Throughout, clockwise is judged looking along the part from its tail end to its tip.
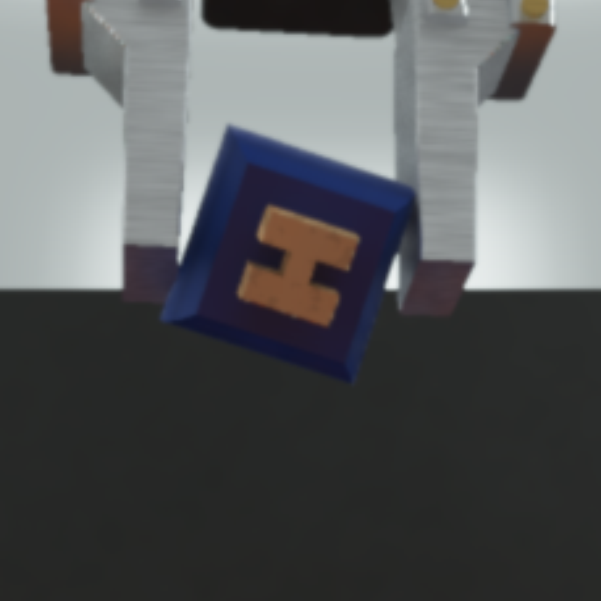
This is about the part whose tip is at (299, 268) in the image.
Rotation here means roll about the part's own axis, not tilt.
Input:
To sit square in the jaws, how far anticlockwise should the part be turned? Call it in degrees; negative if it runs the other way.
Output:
-16
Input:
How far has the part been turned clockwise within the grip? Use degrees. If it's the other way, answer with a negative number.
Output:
-16
